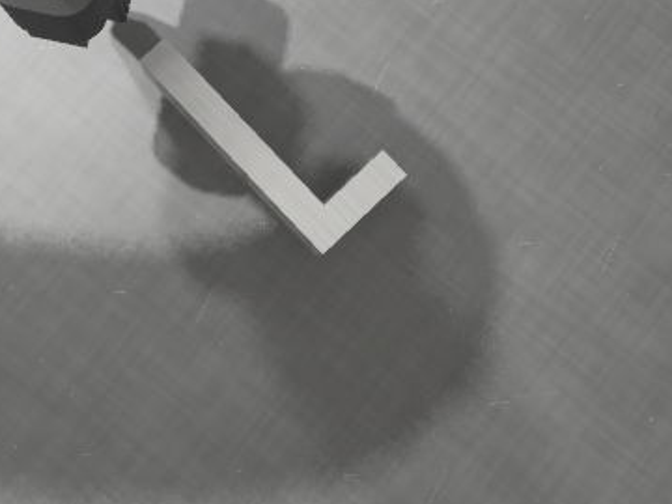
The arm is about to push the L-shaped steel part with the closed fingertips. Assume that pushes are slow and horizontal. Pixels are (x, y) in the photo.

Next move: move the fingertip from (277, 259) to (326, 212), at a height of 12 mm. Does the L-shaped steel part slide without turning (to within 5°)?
No.
